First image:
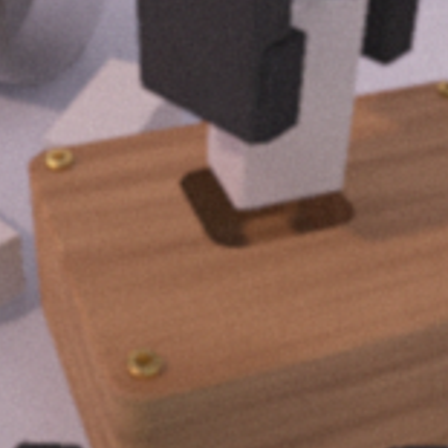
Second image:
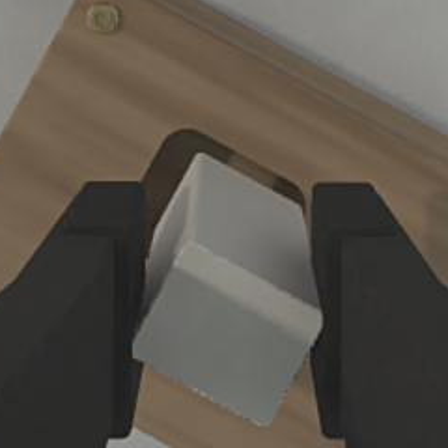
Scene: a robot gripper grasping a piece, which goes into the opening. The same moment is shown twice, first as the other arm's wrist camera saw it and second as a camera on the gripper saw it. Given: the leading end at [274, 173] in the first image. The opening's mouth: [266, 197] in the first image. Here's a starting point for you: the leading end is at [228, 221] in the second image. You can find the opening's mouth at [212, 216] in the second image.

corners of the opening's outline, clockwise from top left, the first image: [172, 173], [309, 147], [364, 221], [216, 253]
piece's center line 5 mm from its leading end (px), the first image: [276, 149]
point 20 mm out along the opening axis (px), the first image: [273, 95]
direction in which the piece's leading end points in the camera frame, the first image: [-0.06, 0.84, 0.55]
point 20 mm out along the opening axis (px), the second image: [208, 270]
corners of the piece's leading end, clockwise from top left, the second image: [198, 149], [304, 207], [258, 292], [152, 234]
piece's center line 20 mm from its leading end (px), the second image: [227, 276]
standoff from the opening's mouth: 3 mm
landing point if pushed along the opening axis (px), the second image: [228, 213]
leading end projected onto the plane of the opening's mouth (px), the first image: [273, 189]

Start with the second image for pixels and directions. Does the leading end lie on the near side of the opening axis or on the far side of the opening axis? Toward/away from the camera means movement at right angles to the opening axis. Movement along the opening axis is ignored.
near side

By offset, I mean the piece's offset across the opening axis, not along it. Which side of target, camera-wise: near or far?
Near.

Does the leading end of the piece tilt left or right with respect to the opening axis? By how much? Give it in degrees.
0.3° left

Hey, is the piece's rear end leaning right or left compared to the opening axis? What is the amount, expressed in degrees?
0.3° right

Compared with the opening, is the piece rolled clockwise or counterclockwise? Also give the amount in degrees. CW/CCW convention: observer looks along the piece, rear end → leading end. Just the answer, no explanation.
0.0°

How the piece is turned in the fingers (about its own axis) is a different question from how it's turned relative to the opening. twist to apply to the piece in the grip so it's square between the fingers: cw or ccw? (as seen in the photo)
ccw

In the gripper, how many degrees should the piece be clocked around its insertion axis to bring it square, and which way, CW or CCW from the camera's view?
28.2° CCW

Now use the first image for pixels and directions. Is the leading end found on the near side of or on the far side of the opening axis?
far side

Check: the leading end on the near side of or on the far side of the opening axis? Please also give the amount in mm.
2 mm to the far side
